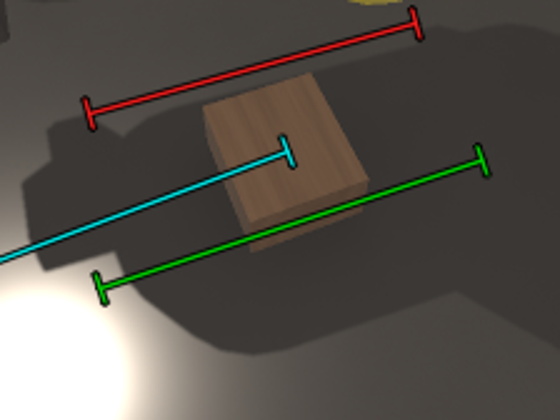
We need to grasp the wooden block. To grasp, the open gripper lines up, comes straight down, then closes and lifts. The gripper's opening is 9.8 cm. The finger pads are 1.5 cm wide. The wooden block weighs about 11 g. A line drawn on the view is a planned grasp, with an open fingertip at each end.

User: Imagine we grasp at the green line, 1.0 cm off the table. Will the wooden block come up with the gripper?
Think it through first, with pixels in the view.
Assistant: Open fingertips: (100, 288) and (482, 160)
Way in: clear.
The fingers overlap it by 0.7 cm from their tips.
Width at the pads: 2.9 cm
Once gripped, the pads press on it head-on.
Weight: about 11 g
Center of mass: (282, 159), 1.6 cm horizontally from the middle of where it's gripped
The pads can hold that.
Answer: Yes.
